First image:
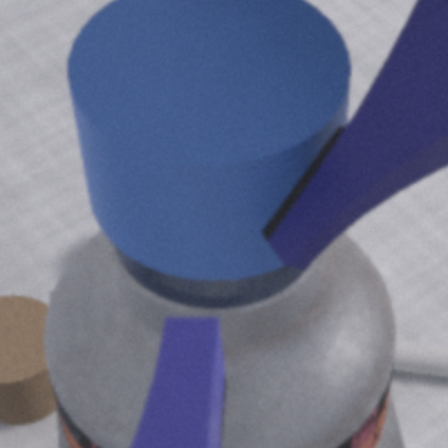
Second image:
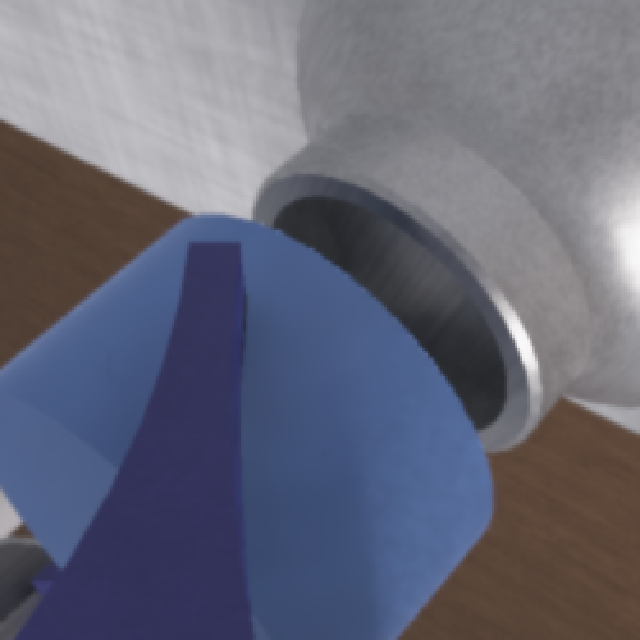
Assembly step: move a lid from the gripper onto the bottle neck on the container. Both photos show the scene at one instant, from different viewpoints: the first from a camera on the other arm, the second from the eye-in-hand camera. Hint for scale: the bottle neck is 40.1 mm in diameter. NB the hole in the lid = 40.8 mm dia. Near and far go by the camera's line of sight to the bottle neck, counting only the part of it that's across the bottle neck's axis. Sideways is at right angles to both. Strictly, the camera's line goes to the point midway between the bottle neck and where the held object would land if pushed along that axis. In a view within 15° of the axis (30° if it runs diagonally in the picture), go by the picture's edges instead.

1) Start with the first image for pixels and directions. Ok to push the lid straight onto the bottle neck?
Yes. It's lined up and straight, so guide it straight on.
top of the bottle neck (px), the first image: (217, 228)
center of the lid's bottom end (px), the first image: (216, 184)
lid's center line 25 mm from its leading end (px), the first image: (211, 73)
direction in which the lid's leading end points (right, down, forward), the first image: [-0.05, 0.56, 0.82]
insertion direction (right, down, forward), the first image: [-0.05, 0.57, 0.82]
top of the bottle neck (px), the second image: (382, 319)
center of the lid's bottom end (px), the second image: (318, 387)
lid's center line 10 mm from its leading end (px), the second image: (253, 451)
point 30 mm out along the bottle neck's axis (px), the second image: (191, 510)
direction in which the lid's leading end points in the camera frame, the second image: [0.63, -0.58, 0.51]
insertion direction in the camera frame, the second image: [0.63, -0.58, 0.52]
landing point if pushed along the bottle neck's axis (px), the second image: (384, 320)
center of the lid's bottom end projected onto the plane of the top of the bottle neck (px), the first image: (218, 227)

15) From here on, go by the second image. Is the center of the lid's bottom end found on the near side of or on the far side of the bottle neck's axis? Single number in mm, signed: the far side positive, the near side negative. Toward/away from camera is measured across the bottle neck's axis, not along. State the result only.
0
